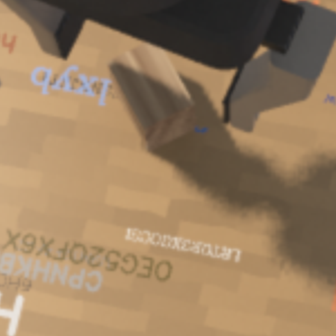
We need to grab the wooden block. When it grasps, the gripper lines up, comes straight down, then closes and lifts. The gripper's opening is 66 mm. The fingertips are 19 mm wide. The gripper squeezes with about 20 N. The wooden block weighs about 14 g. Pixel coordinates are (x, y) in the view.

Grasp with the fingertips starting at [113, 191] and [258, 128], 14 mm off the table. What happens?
The fingers miss it, and close on air.
